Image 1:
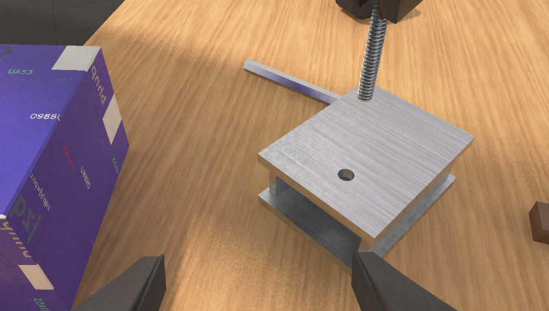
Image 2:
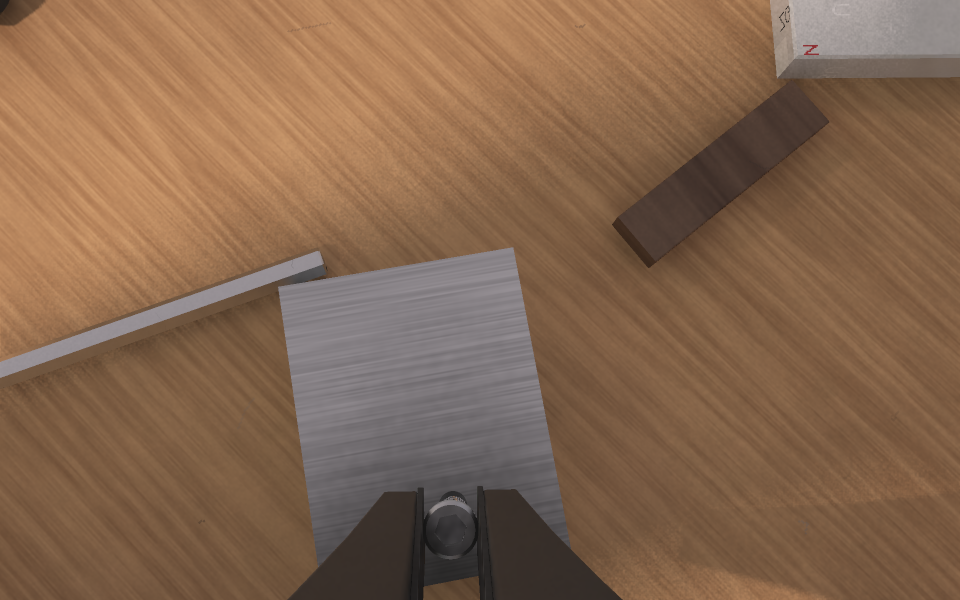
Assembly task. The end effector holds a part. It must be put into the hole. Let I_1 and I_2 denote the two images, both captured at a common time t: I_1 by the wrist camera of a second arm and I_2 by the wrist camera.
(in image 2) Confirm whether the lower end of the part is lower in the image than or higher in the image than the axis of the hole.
Higher
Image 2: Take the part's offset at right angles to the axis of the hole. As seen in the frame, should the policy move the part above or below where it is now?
Below
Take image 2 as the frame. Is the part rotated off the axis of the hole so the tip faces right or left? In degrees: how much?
Right, 1°
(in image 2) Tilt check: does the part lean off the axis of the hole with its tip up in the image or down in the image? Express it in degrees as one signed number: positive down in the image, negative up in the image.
0
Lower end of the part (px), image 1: x=364, y=97
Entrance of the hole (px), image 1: x=346, y=174
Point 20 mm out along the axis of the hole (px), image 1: x=356, y=123
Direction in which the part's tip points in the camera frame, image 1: [-0.01, 0.72, 0.69]
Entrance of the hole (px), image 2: x=452, y=505
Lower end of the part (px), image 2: x=453, y=509
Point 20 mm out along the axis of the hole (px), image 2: x=453, y=513
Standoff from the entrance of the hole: 28 mm
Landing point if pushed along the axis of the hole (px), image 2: x=453, y=498
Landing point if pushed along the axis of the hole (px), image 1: x=349, y=173
